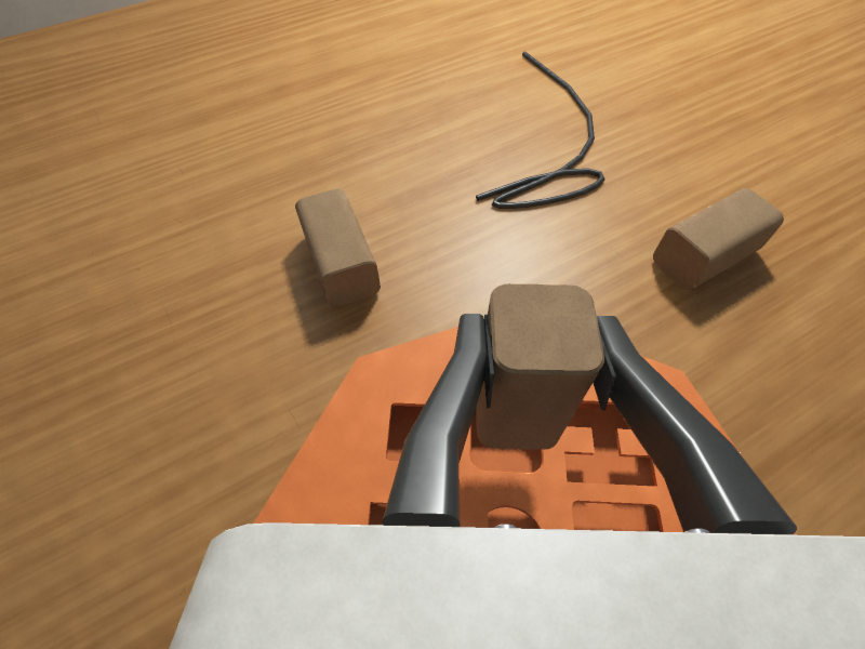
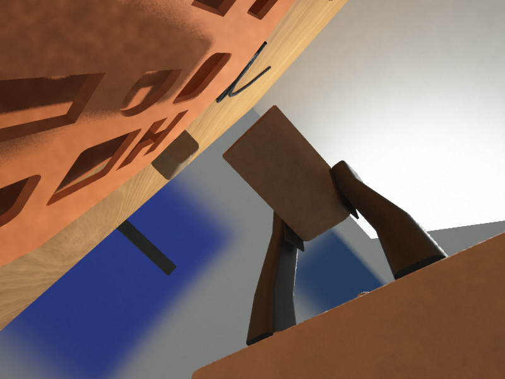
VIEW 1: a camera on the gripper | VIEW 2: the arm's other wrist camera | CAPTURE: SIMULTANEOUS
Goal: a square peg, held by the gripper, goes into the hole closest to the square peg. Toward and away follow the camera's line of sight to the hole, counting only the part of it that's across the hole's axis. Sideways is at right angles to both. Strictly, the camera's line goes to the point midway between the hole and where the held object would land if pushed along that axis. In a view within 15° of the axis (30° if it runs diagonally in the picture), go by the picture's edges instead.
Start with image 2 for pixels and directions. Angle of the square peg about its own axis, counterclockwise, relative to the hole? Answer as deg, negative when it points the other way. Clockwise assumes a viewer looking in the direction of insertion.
2
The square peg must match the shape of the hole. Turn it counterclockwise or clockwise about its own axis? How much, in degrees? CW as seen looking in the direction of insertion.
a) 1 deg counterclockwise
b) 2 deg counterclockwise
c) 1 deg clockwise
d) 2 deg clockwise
d
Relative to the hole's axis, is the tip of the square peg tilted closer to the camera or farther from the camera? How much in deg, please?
Closer, 1 deg
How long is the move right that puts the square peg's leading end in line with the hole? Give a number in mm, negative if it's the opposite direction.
0.4
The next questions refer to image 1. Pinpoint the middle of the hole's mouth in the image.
(506, 436)
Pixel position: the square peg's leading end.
(515, 411)
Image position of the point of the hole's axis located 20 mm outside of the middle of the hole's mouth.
(511, 419)
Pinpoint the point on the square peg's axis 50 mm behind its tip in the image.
(539, 342)
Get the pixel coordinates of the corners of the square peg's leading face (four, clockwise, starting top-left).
(477, 376), (549, 378), (557, 448), (479, 446)
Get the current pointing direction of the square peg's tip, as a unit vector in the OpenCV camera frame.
[0.00, 0.55, 0.83]
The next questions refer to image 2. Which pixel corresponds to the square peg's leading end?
(248, 129)
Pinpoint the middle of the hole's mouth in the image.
(203, 79)
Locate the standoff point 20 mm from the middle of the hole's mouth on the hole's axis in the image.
(232, 111)
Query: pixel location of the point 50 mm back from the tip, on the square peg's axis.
(315, 202)
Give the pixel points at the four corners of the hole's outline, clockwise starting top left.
(211, 53), (234, 53), (197, 97), (169, 106)
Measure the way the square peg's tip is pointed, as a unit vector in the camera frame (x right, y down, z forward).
[-0.69, -0.71, -0.17]
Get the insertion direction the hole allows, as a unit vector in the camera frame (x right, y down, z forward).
[-0.69, -0.71, -0.14]
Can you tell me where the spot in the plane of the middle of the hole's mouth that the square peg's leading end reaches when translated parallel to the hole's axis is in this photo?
(202, 79)
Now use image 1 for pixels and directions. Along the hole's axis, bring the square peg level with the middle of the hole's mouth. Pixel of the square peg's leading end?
(506, 439)
